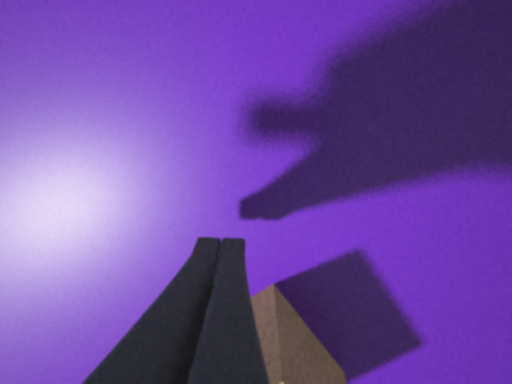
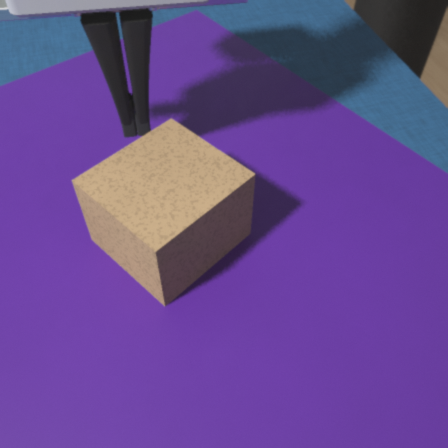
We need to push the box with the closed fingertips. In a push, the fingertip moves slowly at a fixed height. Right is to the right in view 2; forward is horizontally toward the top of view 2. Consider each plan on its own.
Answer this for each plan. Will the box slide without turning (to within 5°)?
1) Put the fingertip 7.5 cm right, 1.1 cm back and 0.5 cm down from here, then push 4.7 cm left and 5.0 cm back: Yes
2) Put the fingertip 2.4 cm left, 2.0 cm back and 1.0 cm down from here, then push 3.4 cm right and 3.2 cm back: Yes
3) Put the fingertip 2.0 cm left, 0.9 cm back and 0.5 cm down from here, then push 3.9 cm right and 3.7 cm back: No
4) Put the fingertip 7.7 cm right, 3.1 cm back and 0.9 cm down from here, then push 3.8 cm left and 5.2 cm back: No
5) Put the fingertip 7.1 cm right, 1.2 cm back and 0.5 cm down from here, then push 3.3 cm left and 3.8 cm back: Yes
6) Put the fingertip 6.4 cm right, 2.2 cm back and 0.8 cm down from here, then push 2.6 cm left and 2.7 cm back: Yes
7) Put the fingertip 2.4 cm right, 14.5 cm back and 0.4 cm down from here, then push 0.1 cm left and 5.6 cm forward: Yes
